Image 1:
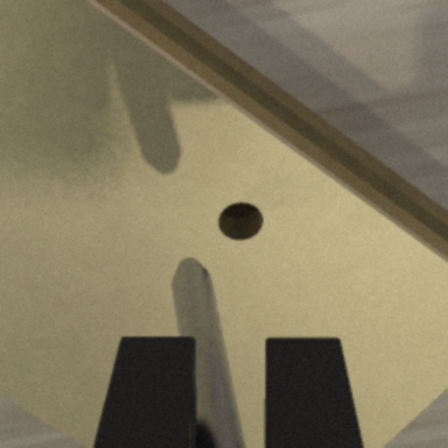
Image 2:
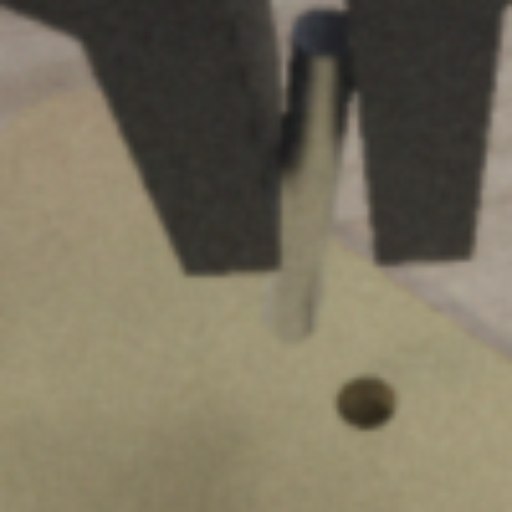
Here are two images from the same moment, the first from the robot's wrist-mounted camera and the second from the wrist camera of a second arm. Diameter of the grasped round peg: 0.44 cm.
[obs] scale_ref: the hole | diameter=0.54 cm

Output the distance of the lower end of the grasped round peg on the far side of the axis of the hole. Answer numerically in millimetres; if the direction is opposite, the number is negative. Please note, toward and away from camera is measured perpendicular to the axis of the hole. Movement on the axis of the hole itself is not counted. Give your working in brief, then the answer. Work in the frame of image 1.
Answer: Image 1: tip at (188, 266), hole at (240, 221)
Image 2: tip at (289, 334), hole at (366, 402)
Let g be the gap along the axis, d the offset away from image 1's camera, and s the offset to the right in image 1
s ≈ -6.2 mm
In image 1 it looks 4.1 mm out along the axis: 0.6 g + 0.8 d + 0.03 s = 4.1
In image 2 it looks 5.6 mm out along the axis: 0.48 g - 0.88 d + 0.06 s = 5.6
Solving: g = 9.4 mm, d = -1.7 mm
So: -1.7

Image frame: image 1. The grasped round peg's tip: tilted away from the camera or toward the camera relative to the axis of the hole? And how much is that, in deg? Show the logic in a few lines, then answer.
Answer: If it were straight, the grasped round peg would be seen about 39° from end-on
It's seen about 40° from end-on
Its tail end leans 40 - 39 = 1° away from the camera, so its tip points toward the camera
So: Toward, 1 degree

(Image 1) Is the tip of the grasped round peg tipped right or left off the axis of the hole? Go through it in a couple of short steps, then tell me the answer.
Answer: Tip at (188, 266)
20 mm back along its center line: (214, 410)
If it were straight, that would be at (192, 411)
The difference has a component of 21.9 px right
At about 10.78 px/mm, that's 21.9 / 10.78 = 2.0 mm
Its tail end leans asin(2.0 / 20) = 6° that way, so its tip points left
So: Left
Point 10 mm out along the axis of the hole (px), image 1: (246, 279)
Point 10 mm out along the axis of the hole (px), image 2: (367, 343)
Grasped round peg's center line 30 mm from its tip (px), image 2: (317, 101)
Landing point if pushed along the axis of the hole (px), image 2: (294, 389)
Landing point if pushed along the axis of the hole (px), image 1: (187, 212)

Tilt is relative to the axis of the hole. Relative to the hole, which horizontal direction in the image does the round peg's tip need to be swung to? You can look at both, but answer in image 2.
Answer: Right

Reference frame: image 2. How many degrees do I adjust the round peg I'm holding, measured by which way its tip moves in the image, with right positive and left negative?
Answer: 6°

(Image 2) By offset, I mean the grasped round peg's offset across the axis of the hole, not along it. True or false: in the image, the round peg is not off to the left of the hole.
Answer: False

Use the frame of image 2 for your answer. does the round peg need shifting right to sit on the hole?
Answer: yes
